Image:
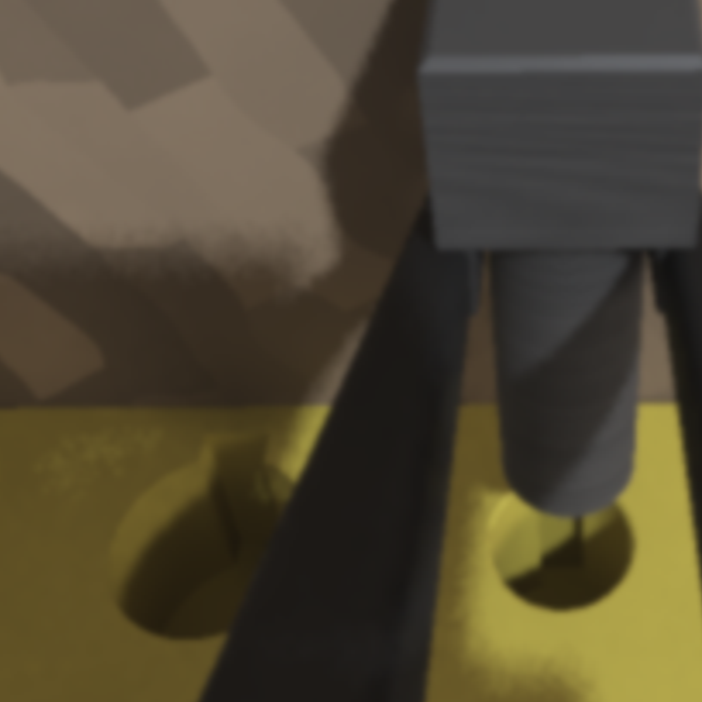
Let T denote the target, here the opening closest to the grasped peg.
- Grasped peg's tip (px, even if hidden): [568, 462]
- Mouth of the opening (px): [561, 539]
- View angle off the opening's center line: 31°
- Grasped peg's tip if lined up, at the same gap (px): [560, 465]
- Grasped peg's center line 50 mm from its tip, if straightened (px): [566, 220]
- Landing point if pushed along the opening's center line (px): [568, 536]
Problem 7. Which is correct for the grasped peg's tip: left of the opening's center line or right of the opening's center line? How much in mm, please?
Right, 1.2 mm
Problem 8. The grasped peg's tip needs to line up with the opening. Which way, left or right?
Left
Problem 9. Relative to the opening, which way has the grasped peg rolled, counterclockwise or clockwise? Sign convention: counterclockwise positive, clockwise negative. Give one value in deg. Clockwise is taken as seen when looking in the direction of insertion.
0
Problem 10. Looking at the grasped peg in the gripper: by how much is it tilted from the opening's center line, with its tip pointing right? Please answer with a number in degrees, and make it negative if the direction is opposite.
0
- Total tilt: 0°
